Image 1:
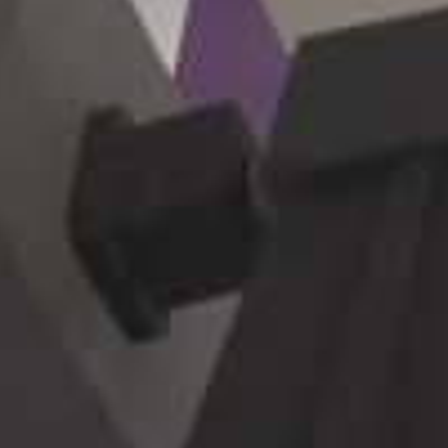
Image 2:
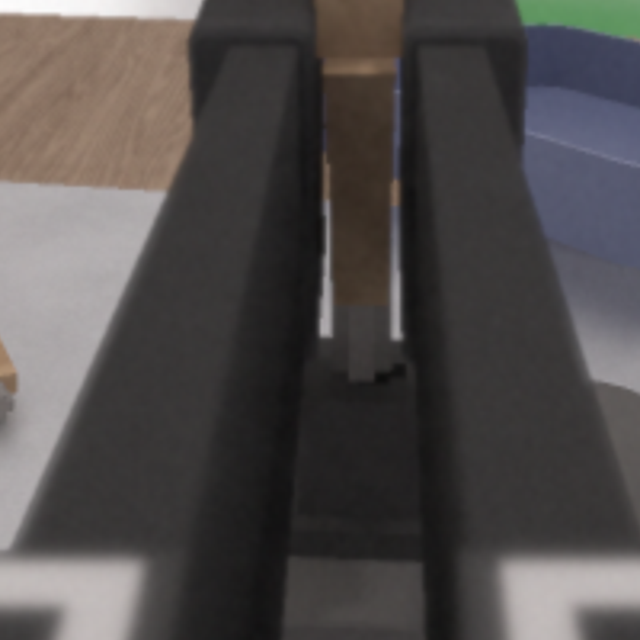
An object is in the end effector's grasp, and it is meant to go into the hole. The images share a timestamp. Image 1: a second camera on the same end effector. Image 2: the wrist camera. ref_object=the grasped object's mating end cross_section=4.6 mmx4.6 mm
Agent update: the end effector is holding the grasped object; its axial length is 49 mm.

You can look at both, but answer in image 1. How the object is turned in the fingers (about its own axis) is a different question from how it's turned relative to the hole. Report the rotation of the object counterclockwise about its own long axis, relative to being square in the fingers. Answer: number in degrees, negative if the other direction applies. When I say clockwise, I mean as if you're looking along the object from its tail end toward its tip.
1

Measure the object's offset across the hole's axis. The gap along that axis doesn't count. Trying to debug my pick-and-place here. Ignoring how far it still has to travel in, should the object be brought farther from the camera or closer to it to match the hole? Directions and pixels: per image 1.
Farther

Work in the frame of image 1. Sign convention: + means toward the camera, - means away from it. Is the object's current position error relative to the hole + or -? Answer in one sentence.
The error is +.

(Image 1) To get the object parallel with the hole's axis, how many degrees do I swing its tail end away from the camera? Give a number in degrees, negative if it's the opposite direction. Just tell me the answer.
9

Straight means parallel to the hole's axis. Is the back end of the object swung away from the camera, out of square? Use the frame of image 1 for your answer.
No
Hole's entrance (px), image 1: [252, 190]
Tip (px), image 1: [258, 190]
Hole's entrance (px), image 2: [372, 369]
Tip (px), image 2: [362, 364]
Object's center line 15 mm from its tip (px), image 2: [360, 190]
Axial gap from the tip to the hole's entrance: 0.9 mm
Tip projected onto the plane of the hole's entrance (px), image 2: [361, 375]
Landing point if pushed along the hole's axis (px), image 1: [248, 193]
